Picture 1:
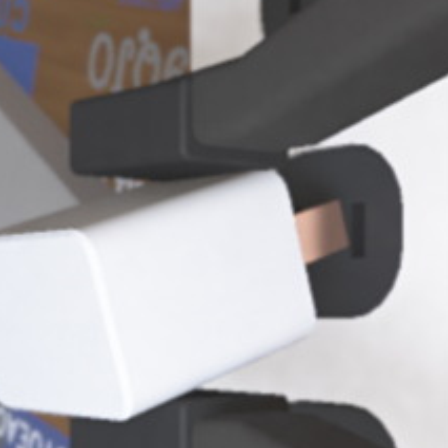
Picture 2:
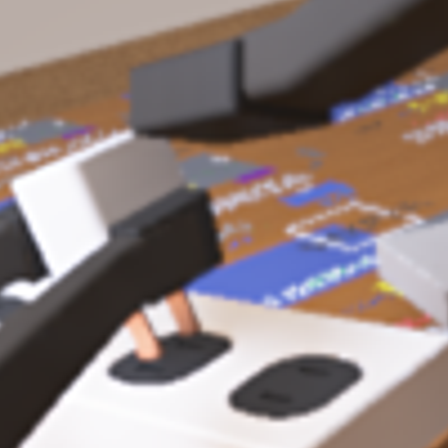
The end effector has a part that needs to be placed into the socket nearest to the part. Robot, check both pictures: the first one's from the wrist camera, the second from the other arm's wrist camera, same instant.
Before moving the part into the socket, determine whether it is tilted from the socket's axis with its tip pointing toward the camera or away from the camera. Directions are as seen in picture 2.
Toward
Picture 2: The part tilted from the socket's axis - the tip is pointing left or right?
Right
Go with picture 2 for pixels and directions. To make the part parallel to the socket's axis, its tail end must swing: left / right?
Right
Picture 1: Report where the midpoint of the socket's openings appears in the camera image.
(325, 232)
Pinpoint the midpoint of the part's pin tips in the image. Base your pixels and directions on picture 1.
(308, 225)
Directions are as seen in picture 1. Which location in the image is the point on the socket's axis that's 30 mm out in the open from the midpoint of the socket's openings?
(147, 224)
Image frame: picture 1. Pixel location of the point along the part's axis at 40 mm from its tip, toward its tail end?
(75, 312)
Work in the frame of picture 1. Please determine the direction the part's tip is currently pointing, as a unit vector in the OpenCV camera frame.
[0.76, -0.29, 0.59]
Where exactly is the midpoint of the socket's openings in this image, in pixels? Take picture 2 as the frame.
(170, 357)
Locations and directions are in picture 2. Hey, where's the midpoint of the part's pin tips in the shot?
(173, 345)
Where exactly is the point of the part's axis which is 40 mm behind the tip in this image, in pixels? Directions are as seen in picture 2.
(98, 176)
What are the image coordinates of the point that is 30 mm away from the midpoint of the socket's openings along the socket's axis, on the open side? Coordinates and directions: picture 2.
(146, 228)
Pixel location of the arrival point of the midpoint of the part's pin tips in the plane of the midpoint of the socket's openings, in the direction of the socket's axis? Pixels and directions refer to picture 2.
(175, 356)
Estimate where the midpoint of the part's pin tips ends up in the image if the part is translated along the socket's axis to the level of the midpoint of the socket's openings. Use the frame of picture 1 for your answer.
(323, 225)
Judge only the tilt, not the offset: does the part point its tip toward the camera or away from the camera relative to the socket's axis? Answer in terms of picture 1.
Away
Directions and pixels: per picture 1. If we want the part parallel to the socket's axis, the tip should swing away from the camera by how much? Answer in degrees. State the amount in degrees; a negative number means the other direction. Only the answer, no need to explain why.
-3
